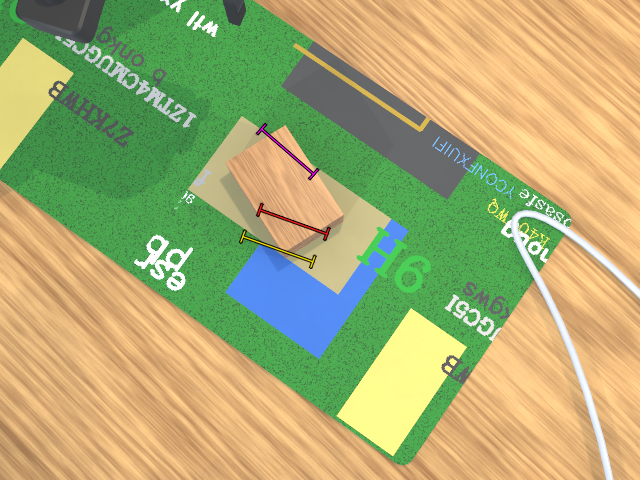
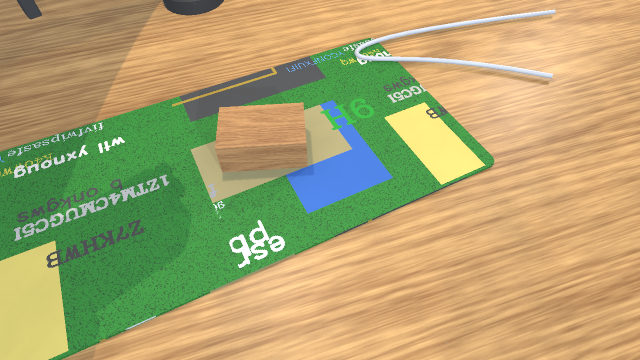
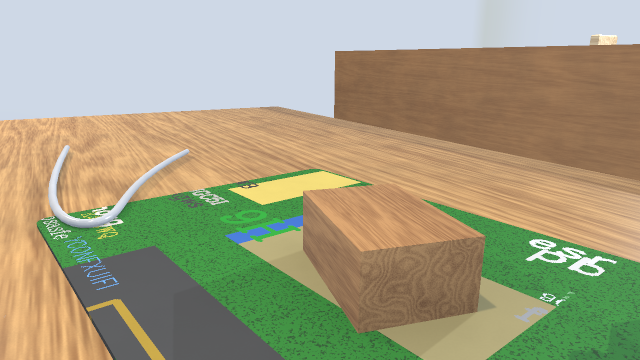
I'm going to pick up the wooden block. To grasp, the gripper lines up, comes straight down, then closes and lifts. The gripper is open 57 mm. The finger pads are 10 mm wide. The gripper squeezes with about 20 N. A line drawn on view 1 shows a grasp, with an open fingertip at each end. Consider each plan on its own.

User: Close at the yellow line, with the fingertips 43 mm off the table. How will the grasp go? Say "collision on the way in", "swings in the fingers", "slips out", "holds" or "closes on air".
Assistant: closes on air

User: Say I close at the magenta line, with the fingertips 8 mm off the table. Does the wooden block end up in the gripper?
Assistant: No
